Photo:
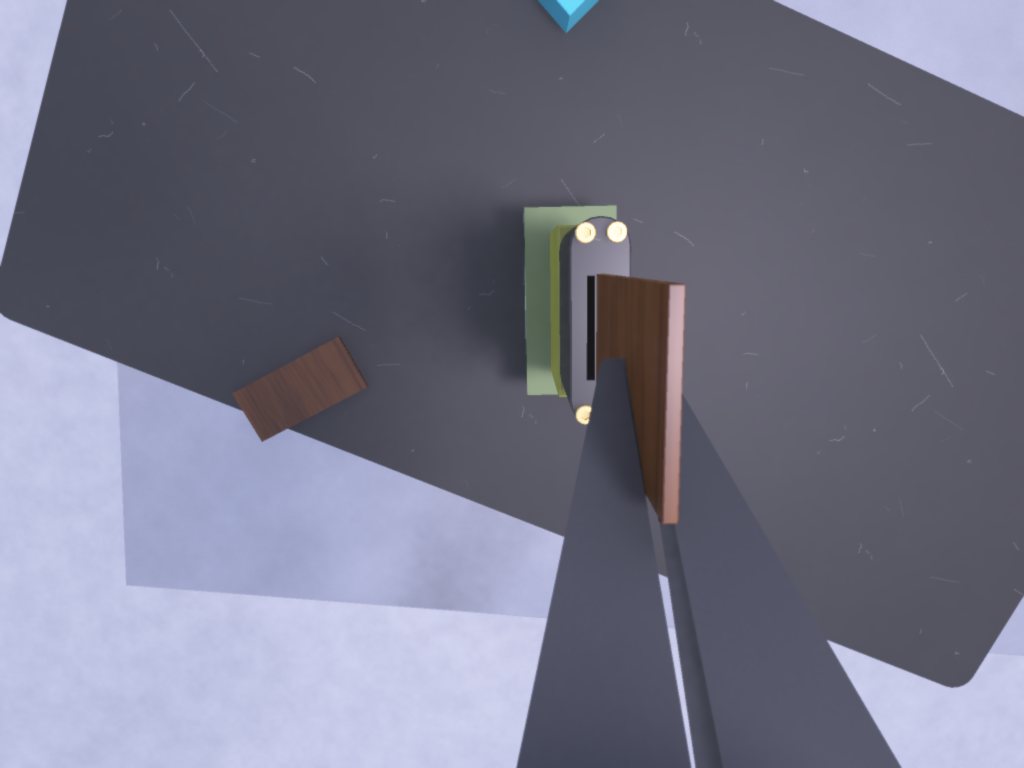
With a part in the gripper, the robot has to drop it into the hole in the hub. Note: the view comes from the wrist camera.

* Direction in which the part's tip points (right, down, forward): [0.00, -0.19, 0.98]
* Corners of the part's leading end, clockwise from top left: (596, 273), (605, 273), (604, 404), (595, 404)

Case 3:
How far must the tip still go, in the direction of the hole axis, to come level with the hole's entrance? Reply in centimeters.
Hard to tell when looking along the axis: probably 3.9 to 6.1 cm. A side view would settle it.
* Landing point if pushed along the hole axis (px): (583, 324)

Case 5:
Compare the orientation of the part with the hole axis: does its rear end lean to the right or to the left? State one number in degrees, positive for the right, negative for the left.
0

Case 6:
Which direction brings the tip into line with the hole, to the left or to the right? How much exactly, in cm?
Right, 0.3 cm

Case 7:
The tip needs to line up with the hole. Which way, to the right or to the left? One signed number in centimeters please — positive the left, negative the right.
-0.3
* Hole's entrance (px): (590, 328)
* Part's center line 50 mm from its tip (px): (635, 373)

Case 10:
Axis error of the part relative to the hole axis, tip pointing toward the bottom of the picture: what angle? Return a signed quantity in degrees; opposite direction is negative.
0

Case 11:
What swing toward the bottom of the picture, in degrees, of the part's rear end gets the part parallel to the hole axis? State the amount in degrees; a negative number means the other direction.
0
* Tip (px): (600, 340)

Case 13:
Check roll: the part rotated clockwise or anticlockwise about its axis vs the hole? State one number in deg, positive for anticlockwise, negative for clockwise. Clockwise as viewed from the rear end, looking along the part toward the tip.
0

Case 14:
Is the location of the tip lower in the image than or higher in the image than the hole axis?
Higher

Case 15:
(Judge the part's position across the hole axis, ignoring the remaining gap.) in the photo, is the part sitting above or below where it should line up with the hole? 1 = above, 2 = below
1
